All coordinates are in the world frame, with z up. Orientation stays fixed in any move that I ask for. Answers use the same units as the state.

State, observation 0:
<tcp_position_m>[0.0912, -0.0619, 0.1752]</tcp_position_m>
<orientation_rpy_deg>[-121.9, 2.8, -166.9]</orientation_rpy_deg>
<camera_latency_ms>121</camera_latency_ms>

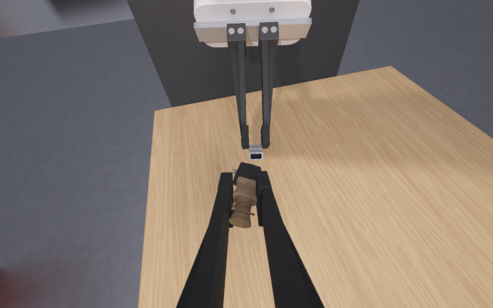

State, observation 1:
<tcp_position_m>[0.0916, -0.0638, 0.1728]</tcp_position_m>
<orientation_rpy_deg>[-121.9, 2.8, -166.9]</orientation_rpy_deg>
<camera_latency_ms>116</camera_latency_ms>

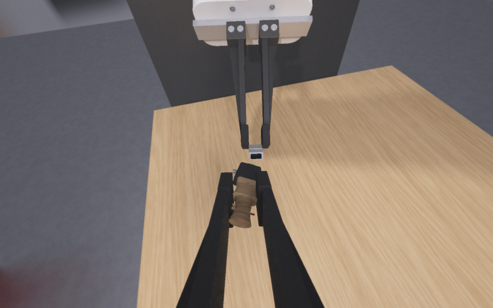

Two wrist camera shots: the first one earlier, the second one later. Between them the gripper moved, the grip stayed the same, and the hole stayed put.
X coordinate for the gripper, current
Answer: 0.0916 m
